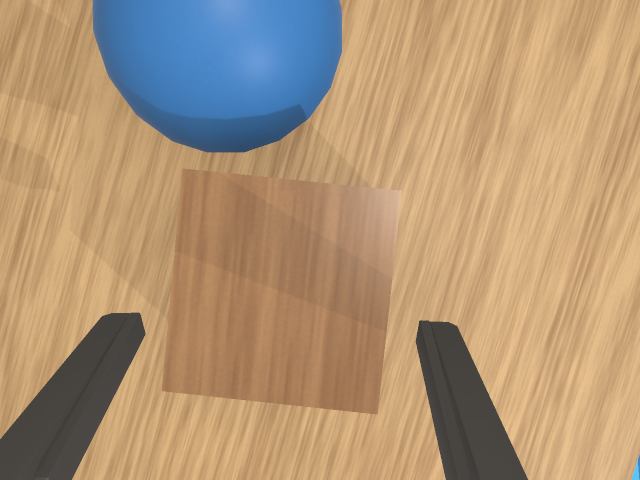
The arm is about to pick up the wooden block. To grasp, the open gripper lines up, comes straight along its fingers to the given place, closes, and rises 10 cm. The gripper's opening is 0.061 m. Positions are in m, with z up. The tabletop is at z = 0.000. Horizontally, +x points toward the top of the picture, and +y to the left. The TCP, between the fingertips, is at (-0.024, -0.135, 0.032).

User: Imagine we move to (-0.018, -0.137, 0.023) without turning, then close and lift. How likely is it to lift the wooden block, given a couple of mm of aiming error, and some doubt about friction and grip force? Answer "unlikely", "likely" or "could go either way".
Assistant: likely

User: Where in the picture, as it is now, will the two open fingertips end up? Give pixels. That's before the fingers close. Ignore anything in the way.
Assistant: (166, 287) and (415, 293)

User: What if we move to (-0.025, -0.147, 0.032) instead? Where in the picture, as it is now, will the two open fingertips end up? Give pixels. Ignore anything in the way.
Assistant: (199, 325) and (473, 332)

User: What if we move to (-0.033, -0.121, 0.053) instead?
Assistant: (16, 398) and (360, 409)

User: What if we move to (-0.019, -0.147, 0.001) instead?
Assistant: (228, 283) and (436, 288)

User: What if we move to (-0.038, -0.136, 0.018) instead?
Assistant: (173, 363) and (410, 370)

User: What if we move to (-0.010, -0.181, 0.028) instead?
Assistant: (350, 256) and (618, 263)
